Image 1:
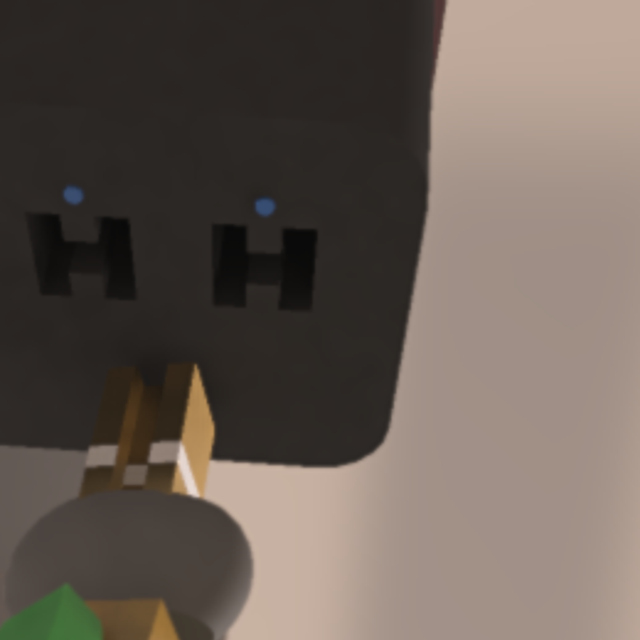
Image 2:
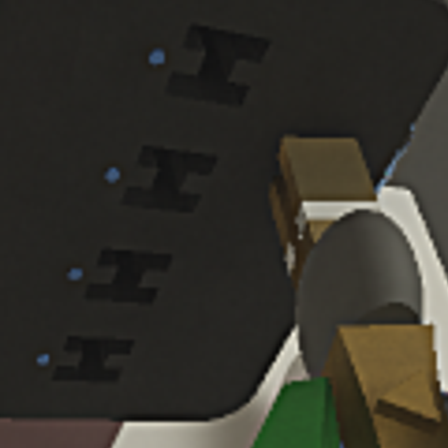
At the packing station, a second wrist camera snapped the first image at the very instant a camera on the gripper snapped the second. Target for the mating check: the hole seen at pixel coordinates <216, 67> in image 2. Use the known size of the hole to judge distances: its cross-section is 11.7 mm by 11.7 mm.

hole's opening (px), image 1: (263,269)
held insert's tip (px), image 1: (163,396)
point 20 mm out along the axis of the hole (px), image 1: (247,403)
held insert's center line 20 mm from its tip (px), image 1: (139,516)
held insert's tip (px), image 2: (311,165)
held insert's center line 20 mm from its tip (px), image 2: (341,263)
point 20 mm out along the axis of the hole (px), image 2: (253,167)
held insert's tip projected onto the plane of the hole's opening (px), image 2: (306,154)
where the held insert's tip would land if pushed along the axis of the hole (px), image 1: (165,382)

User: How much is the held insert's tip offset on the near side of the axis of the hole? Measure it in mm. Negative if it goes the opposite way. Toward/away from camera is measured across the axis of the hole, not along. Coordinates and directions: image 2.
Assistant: -21.6

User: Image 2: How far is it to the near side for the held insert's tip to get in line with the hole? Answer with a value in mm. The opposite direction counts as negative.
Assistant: 21.6

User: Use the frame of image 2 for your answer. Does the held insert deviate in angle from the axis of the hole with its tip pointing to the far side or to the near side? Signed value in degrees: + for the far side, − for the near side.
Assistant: 1

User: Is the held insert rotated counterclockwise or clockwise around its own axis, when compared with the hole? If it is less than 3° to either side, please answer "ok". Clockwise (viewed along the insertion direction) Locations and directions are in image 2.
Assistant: counterclockwise

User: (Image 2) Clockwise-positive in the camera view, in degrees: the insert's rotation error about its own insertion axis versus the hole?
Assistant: -12°

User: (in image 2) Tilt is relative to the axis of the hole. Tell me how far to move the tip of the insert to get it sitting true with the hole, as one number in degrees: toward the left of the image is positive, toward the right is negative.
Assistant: 3°

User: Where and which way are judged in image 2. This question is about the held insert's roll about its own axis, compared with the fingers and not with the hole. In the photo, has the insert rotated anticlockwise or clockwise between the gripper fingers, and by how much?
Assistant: It has rotated 25° clockwise between the fingers.

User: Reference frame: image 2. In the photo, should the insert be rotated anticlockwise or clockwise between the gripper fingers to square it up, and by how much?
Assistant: It should be rotated 25° anticlockwise between the fingers.

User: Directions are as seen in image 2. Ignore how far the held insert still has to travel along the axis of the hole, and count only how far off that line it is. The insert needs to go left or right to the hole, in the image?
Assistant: Left

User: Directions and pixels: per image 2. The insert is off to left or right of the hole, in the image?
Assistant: Right
